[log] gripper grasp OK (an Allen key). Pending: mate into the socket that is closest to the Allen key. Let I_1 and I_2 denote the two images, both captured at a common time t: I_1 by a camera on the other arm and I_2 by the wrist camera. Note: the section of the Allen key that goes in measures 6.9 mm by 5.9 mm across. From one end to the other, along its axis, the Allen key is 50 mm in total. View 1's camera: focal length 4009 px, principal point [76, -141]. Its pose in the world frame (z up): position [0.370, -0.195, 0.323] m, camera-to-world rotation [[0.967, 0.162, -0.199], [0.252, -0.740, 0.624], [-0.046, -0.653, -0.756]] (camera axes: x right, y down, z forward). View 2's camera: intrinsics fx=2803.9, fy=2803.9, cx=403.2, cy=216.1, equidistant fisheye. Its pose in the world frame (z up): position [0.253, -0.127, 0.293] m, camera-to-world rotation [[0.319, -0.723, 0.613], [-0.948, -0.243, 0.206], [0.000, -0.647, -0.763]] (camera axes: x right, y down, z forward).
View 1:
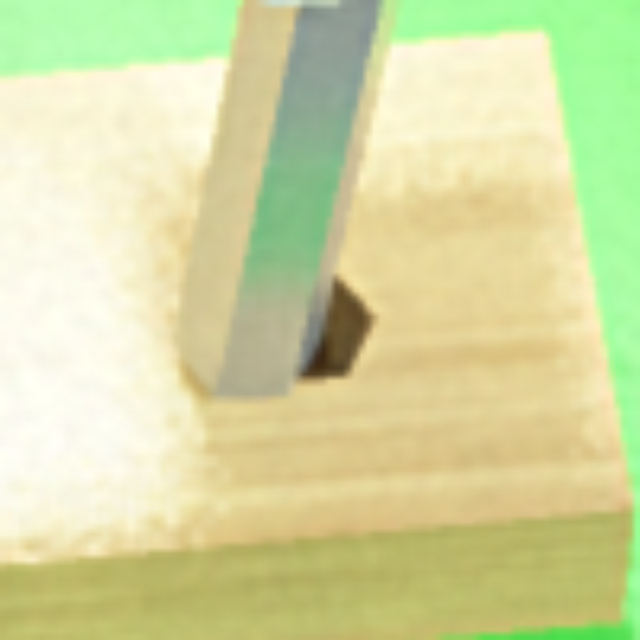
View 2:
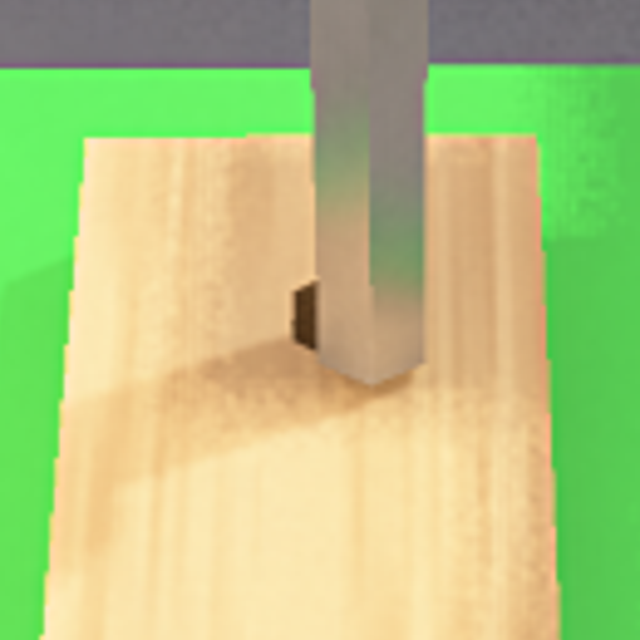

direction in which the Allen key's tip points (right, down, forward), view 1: [-0.09, 0.66, 0.75]
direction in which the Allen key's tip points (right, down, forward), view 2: [0.00, 0.75, 0.66]
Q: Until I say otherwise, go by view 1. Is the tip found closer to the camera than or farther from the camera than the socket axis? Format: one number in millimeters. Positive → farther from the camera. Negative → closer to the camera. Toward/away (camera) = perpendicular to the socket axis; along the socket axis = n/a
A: -1.7
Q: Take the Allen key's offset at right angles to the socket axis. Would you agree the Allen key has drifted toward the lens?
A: Yes
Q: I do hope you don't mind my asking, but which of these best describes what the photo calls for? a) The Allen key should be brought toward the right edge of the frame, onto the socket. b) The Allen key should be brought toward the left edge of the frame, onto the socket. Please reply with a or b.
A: a
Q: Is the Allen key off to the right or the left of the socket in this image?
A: The left
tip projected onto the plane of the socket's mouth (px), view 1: [244, 356]
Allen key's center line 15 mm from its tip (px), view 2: [370, 145]
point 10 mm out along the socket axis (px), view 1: [299, 198]
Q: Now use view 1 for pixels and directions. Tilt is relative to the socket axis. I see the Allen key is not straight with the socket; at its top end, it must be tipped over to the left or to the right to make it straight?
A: It must be tipped to the left.
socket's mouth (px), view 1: [300, 324]
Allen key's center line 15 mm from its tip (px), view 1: [286, 154]
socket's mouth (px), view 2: [346, 315]
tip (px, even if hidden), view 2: [371, 348]
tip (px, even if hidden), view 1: [243, 349]
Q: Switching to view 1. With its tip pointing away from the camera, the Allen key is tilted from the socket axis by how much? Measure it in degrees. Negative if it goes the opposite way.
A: -1
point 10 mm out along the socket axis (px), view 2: [343, 202]
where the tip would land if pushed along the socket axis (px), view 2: [372, 354]
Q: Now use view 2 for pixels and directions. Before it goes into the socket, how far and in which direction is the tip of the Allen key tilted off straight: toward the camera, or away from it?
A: 8° toward the camera
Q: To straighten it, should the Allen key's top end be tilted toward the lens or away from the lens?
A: Toward the lens, 8 degrees.
